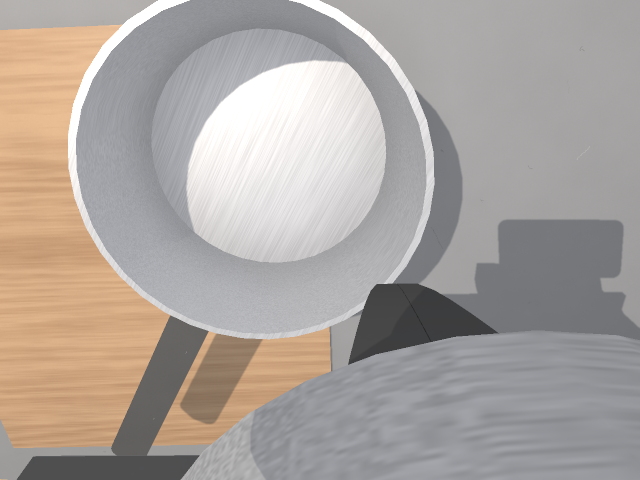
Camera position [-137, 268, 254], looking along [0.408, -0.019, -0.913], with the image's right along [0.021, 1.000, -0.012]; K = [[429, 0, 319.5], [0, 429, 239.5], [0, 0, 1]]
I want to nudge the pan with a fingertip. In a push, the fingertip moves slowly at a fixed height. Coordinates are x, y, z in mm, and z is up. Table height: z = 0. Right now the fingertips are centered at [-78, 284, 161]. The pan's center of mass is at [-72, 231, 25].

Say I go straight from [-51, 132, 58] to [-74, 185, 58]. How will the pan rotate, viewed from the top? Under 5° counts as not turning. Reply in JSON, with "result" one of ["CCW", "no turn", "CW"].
{"result": "CW"}
